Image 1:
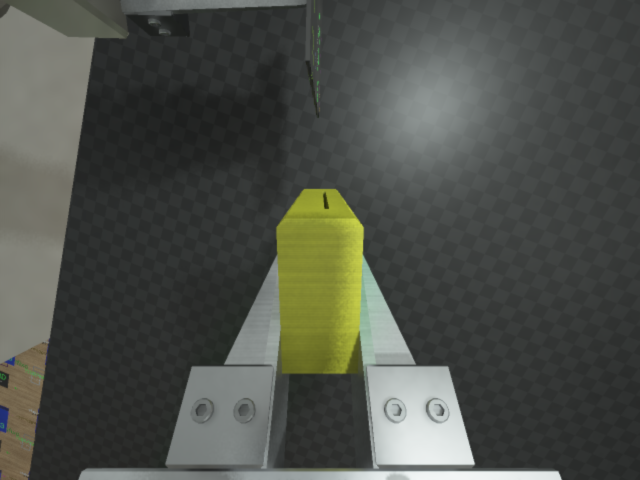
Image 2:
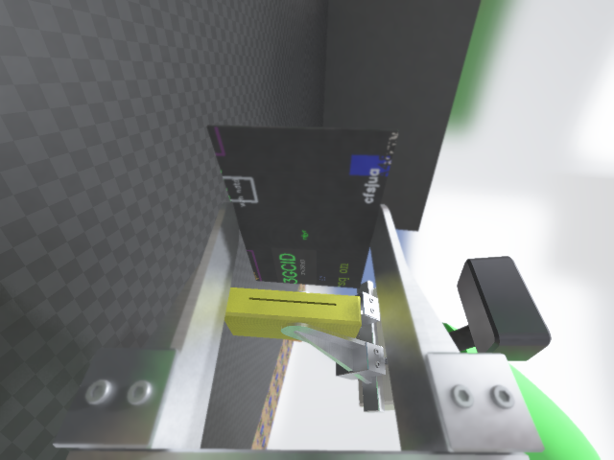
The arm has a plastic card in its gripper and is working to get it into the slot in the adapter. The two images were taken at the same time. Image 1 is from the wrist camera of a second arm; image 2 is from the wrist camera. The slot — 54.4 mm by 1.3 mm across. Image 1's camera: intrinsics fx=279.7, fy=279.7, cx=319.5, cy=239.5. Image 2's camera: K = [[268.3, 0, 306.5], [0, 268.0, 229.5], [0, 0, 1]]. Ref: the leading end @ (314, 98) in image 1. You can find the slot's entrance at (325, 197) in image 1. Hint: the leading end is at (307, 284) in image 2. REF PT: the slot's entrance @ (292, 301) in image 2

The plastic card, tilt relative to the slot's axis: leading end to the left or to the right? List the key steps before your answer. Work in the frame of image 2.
Leading end at (307, 284)
50 mm back along its center line: (304, 217)
If it were straight, that would be at (309, 220)
The difference has a component of 5.5 px to the left
At about 2.64 px/mm, that's 5.5 / 2.64 = 2.1 mm
Its back end leans asin(2.1 / 50) = 2° that way, so its leading end points to the right
Answer: right
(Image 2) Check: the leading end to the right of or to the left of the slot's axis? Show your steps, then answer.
Leading end at (307, 284), slot at (292, 301)
Gap along the axis ≈ 30.3 mm
Pushed straight in, it lands at (306, 307)
Its miss has a component of 13.9 px to the right
Scale that way ≈ 1.64 px/mm
Offset = 13.9 / 1.64 = 8.5 mm
Answer: right
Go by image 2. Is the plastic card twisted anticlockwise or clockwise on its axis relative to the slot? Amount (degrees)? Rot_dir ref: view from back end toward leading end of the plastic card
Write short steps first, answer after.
Across its leading end, its midline runs from (258, 280) to (356, 287)
Matched to the slot, that would run from (258, 281) to (356, 286)
So it's rolled about 2° clockwise
Answer: clockwise, 2°
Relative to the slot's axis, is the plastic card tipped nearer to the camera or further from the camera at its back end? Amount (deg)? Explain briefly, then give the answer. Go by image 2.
If it were straight, the plastic card would be seen about 28° from end-on
It's seen about 30° from end-on
Its back end leans 30 - 28 = 2° further from the camera, so its leading end points nearer to the camera
Answer: further, 2°
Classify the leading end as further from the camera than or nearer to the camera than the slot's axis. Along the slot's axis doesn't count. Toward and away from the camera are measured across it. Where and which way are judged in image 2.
nearer
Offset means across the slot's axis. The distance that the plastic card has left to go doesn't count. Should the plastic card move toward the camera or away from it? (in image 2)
away
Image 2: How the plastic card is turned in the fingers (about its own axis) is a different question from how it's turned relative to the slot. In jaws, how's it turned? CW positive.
+5°
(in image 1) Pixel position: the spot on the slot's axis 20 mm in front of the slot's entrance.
(325, 138)
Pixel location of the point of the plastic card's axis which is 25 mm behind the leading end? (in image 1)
(317, 1)
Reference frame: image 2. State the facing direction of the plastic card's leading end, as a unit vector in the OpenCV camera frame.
[0.02, 0.66, 0.75]
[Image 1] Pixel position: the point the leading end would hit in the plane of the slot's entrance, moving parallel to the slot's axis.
(314, 200)
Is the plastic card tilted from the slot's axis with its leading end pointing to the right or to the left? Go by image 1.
left
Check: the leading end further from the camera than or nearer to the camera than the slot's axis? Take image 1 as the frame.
nearer
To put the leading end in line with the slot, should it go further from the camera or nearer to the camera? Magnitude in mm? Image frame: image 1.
further, 8.9 mm
